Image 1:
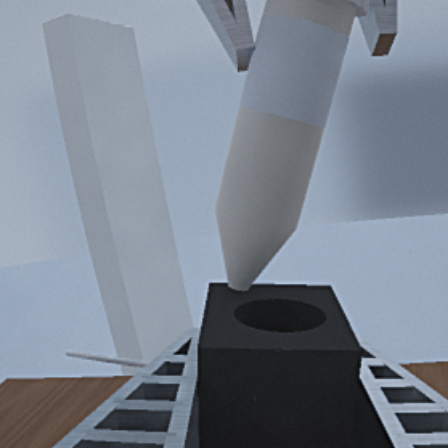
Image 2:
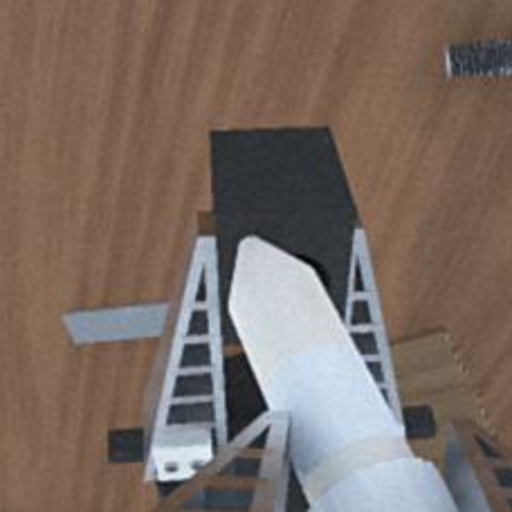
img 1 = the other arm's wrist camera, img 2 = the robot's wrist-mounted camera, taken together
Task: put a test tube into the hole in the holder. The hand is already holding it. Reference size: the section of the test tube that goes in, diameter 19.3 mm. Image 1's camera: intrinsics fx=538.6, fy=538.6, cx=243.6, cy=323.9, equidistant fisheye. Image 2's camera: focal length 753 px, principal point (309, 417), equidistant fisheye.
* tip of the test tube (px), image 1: (238, 286)
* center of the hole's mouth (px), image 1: (280, 314)
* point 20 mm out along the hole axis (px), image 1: (284, 222)
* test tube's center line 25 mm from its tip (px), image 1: (264, 185)
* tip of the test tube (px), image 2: (249, 245)
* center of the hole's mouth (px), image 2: (288, 287)
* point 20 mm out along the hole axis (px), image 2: (299, 347)
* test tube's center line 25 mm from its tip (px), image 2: (286, 322)
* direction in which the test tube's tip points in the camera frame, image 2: [-0.34, -0.76, 0.55]
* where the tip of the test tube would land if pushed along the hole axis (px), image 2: (249, 241)
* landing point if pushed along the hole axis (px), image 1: (237, 292)
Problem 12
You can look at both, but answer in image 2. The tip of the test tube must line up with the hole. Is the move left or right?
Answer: right
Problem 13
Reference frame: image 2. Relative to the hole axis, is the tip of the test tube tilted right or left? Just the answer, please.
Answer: left
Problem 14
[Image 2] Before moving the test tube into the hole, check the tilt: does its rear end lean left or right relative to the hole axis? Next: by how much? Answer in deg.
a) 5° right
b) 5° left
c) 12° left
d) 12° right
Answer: d
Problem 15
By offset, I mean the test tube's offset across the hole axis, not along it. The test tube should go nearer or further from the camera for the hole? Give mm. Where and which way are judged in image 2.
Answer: Further, 15 mm.
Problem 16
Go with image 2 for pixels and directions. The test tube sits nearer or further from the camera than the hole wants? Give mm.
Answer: Nearer, 15 mm.
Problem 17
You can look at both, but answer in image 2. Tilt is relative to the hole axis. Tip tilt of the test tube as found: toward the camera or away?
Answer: As found, the tip is tilted 4° toward the camera.
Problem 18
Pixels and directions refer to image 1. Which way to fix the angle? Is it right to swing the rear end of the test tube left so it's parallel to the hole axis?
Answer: yes
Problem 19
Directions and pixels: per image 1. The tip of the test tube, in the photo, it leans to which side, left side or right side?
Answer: left
